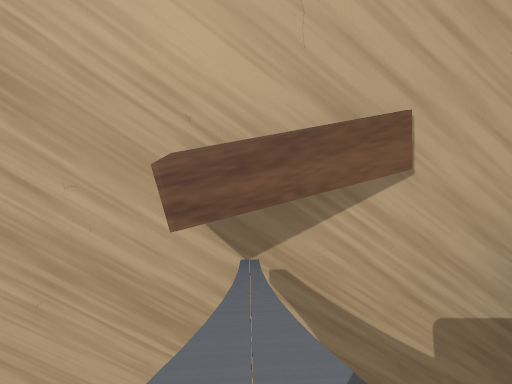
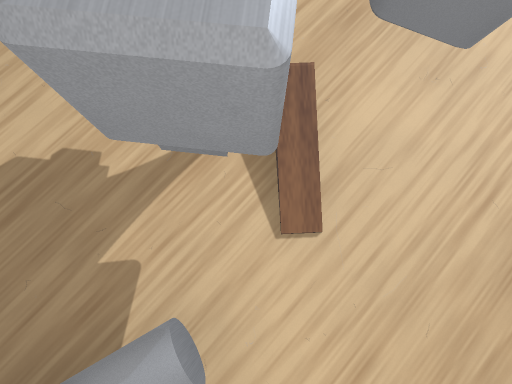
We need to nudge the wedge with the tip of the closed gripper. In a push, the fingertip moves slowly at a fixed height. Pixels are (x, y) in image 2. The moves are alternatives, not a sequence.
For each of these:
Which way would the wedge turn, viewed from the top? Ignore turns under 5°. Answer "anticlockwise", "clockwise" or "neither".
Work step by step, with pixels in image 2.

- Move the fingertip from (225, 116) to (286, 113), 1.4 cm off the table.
Center of mass: (295, 131)
Looking along the push, its line passes 0.9 cm left of the center of mass.
Pushing on the left turns it clockwise.
Answer: clockwise

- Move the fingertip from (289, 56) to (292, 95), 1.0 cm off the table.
Center of mass: (295, 131)
The line of the push goes through the center of mass.
That leaves almost no lever to turn it.
Answer: neither
